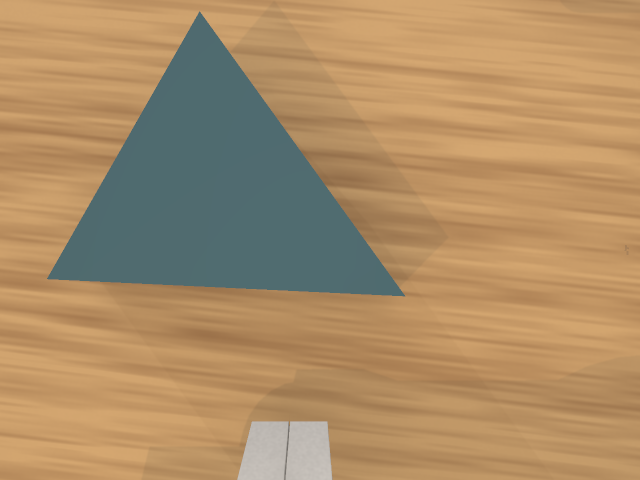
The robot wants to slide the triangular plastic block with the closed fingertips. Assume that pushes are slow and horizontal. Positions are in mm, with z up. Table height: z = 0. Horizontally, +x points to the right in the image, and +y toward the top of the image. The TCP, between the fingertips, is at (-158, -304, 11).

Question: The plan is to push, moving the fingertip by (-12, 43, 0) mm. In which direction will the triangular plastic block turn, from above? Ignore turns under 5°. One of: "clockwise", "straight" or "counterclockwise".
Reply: straight

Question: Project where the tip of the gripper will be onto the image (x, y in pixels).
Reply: (235, 241)

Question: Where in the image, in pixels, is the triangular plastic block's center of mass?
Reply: (228, 202)
